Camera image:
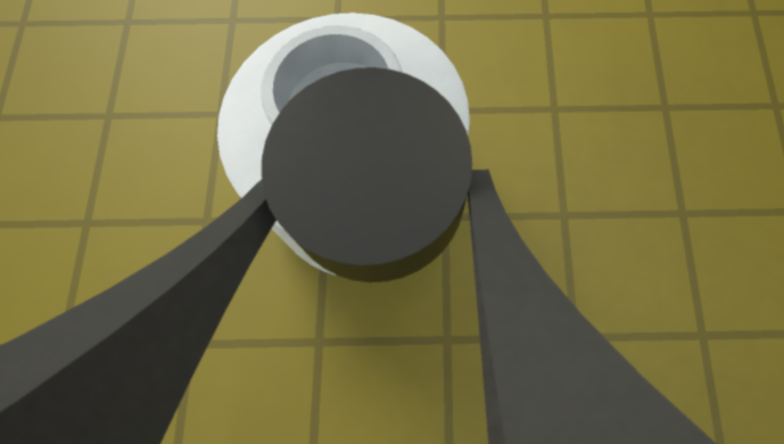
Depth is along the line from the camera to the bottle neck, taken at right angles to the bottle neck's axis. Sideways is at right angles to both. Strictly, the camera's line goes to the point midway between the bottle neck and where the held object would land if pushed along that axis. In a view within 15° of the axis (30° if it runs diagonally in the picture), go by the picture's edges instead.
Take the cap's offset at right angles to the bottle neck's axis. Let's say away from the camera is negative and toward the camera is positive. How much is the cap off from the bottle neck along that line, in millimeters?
+39 mm
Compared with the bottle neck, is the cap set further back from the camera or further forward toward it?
Further forward
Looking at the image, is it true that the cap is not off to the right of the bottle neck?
No
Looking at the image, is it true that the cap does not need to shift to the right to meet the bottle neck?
Yes
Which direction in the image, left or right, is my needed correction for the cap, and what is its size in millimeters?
Left, 2 mm
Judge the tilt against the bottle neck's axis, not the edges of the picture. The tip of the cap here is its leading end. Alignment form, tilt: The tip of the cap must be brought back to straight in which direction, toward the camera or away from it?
The tip must be brought back 3° toward the camera.
